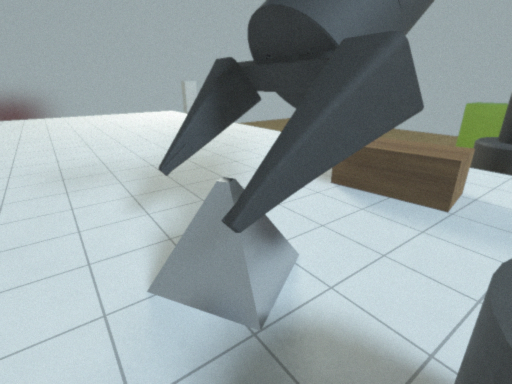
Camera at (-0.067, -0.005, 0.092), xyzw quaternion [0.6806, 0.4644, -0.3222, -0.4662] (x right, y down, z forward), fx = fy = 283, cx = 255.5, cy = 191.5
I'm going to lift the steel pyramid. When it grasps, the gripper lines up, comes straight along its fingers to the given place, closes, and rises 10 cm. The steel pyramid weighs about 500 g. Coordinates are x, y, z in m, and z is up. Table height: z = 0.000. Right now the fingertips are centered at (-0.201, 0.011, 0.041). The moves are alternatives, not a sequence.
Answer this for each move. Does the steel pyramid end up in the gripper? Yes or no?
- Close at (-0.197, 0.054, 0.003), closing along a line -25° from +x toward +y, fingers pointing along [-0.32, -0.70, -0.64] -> No
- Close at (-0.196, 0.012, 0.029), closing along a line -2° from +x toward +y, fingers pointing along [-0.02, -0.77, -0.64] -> No
